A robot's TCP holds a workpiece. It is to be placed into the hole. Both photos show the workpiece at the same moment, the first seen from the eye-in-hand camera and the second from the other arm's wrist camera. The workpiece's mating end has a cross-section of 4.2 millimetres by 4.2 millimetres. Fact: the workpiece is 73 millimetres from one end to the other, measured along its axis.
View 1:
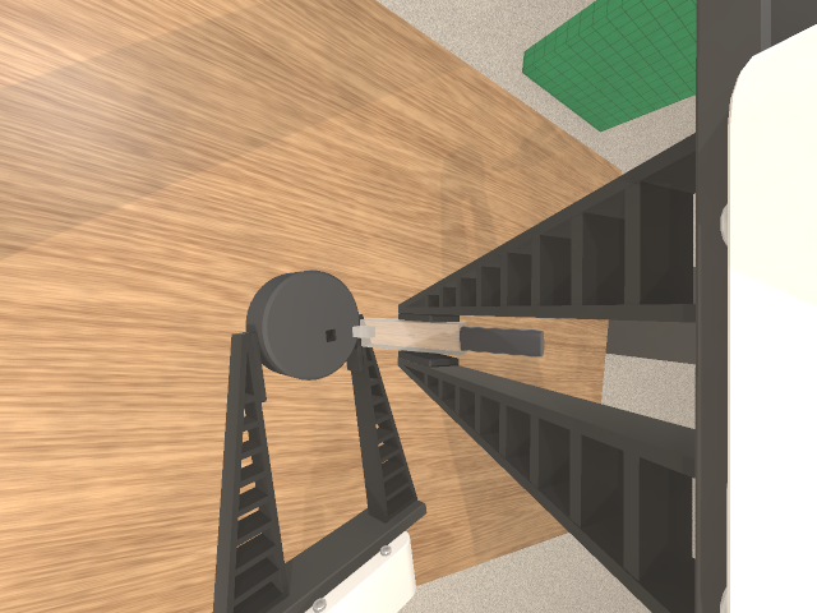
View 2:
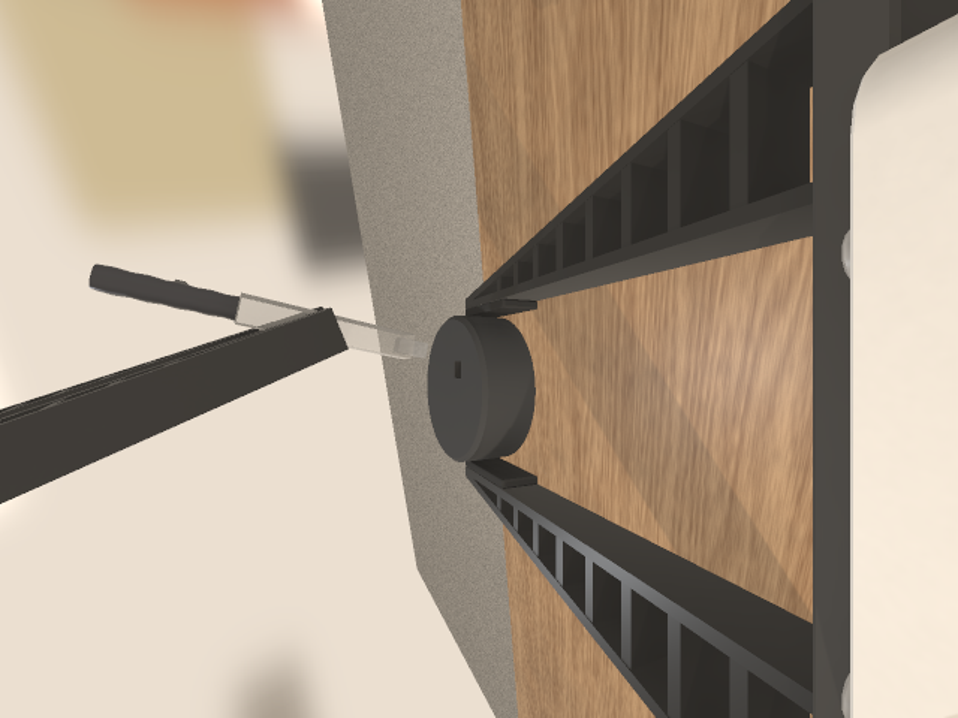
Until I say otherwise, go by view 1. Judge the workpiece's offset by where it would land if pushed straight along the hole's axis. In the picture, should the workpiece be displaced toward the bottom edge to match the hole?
Yes
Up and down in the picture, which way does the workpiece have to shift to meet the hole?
Down
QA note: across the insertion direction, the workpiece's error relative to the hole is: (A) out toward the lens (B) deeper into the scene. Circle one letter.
B
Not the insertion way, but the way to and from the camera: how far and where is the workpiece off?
5.0 mm too far from the camera
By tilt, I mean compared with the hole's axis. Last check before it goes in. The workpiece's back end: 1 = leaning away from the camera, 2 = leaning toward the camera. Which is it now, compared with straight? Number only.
1
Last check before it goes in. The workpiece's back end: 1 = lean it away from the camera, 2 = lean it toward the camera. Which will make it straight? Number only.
2
